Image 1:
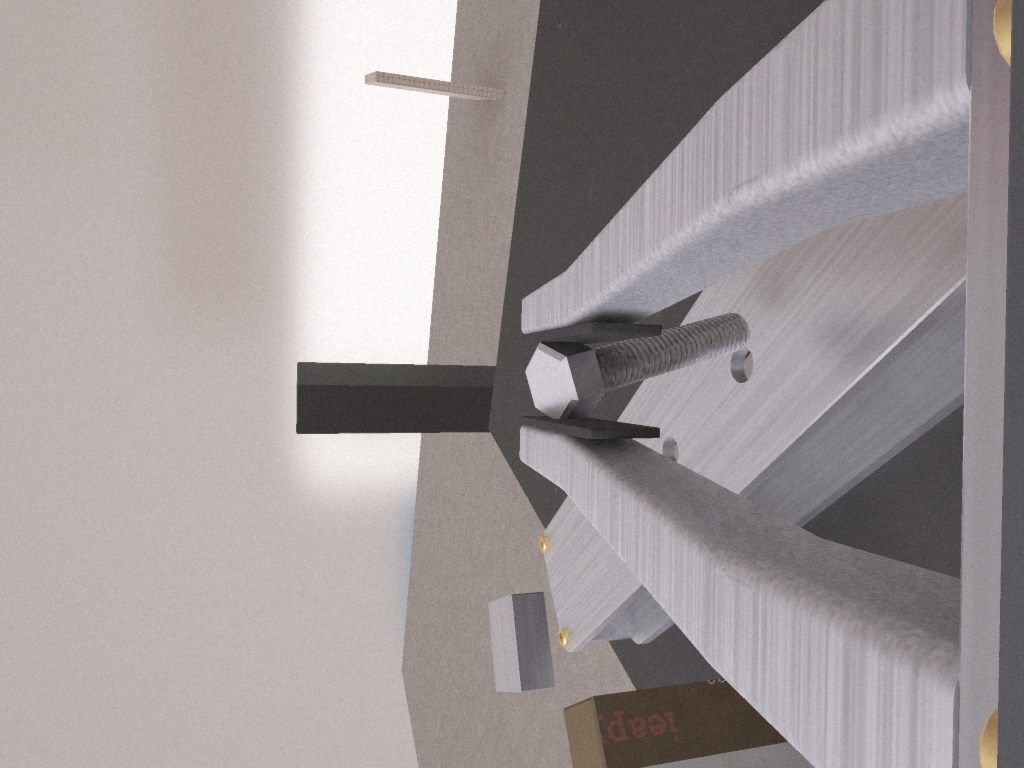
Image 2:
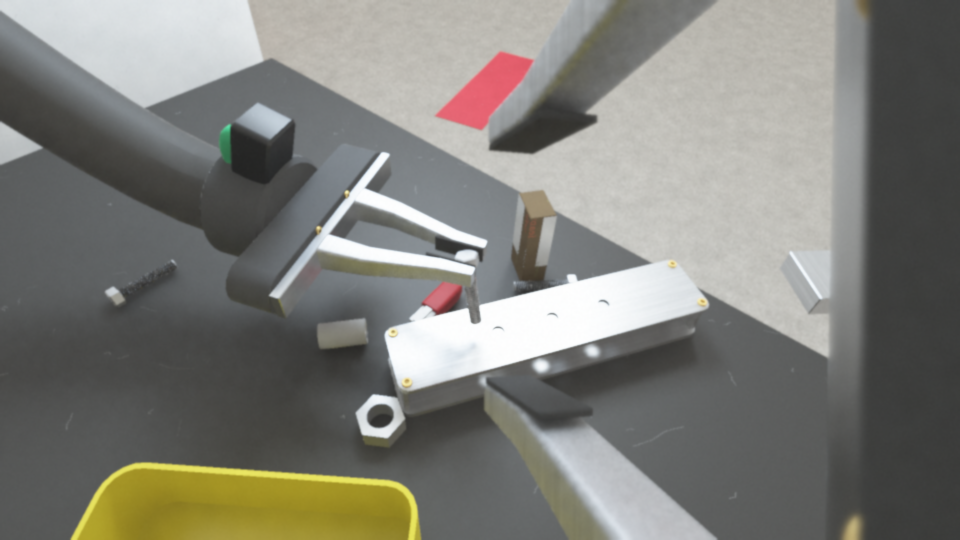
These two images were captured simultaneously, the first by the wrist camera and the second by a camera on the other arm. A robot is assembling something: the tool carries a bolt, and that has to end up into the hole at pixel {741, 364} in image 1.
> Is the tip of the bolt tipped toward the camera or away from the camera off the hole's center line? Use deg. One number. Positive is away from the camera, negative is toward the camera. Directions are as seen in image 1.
15
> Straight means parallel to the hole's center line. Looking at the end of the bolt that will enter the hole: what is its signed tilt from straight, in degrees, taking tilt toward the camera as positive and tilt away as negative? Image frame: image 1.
-15°
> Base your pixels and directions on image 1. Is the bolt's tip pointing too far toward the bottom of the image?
No
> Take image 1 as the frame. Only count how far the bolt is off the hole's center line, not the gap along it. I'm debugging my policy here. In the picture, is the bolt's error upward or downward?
Upward
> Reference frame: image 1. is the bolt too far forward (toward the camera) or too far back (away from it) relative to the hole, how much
too far forward, 13.1 mm
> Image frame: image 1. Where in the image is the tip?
(734, 331)
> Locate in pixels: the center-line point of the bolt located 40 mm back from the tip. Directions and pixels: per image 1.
(581, 375)
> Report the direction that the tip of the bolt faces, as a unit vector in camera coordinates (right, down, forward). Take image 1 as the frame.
[0.83, -0.23, 0.51]
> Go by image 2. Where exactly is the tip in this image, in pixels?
(475, 321)
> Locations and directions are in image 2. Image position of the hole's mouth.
(498, 330)
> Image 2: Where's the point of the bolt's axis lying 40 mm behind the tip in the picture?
(467, 265)
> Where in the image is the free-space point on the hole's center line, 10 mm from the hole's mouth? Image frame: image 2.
(499, 321)
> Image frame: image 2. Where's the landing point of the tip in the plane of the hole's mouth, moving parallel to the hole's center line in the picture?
(475, 332)
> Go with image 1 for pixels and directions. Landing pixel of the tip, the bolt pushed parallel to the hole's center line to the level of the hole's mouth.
(782, 333)
